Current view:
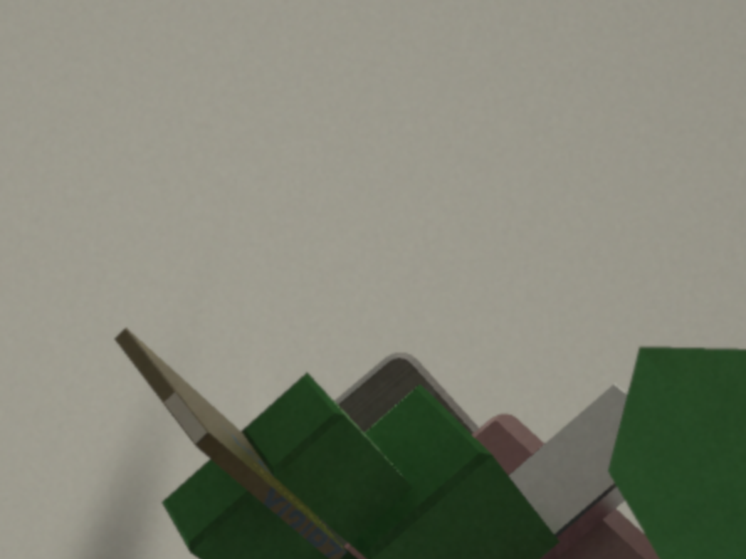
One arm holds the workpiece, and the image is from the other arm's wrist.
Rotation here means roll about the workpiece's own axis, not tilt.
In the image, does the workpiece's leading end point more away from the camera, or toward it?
toward
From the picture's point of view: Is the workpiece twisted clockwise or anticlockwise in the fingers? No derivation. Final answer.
anticlockwise
